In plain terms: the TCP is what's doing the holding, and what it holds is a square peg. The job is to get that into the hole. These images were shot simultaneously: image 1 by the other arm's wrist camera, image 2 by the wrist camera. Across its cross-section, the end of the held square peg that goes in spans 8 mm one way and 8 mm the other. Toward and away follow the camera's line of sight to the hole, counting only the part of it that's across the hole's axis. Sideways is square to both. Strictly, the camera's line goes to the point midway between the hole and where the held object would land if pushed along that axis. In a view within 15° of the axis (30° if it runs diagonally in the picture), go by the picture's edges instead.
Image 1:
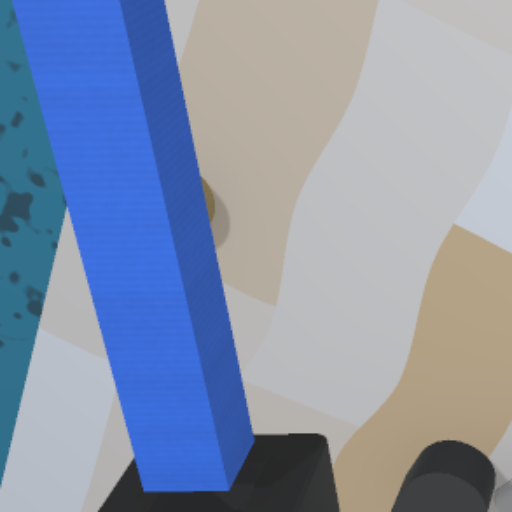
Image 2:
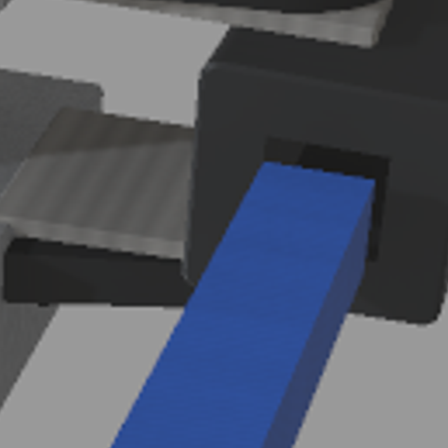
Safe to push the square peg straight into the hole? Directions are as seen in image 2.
Yes. It's lined up and straight, so push it straight in.

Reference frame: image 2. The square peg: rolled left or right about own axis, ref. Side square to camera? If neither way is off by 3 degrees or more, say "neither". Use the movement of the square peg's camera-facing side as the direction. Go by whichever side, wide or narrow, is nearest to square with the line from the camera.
Left
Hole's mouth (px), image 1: [206, 489]
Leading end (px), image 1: [201, 467]
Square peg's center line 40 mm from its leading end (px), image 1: [105, 58]
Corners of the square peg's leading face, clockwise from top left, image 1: [175, 444], [255, 443], [229, 492], [144, 493]
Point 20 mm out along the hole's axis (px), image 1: [162, 309]
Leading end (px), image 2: [315, 216]
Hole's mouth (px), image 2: [322, 200]
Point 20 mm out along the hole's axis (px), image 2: [255, 338]
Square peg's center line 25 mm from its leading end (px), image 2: [228, 403]
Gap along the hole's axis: 2.6 mm
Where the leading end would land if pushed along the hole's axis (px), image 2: [323, 199]
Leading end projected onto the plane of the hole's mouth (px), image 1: [206, 489]
